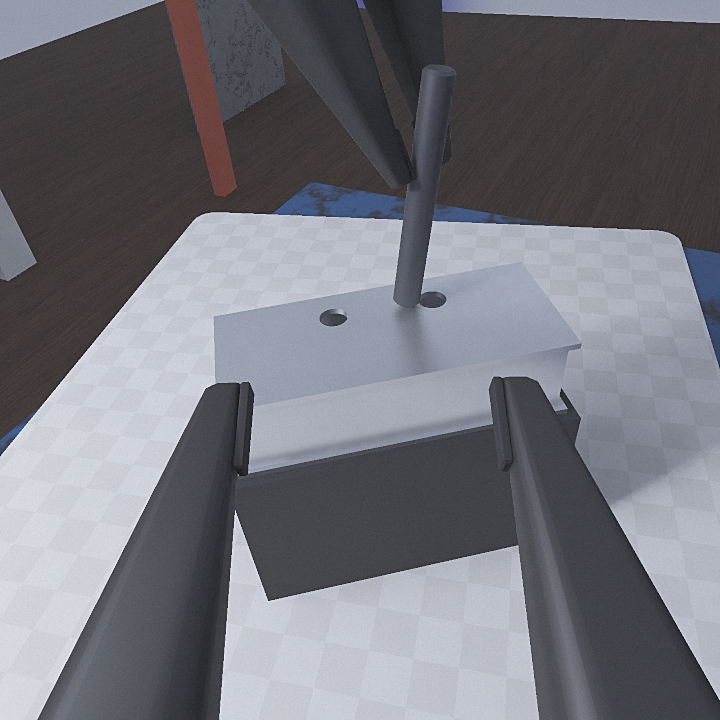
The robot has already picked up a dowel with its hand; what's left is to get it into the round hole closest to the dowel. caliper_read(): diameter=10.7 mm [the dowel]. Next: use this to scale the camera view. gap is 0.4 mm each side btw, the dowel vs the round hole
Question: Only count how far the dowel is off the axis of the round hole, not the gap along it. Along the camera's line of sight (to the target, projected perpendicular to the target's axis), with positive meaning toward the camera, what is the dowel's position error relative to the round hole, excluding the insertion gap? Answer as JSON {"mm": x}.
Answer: {"mm": 4.1}

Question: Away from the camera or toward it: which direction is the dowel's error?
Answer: Toward the camera.

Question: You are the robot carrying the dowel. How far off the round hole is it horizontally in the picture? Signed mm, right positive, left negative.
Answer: -10.4 mm

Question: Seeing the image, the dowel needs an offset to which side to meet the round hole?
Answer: The right

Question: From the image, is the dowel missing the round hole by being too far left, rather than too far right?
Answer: Yes

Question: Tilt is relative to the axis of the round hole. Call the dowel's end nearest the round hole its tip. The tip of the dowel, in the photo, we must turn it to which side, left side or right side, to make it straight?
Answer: right

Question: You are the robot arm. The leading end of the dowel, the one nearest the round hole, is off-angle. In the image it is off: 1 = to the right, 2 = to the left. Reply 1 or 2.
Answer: 2

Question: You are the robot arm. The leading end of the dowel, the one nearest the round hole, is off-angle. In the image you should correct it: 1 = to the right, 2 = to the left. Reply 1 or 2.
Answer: 1

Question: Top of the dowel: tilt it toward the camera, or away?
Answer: Toward

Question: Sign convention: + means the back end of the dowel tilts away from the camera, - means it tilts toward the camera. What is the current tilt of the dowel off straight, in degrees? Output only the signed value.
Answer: +3.8
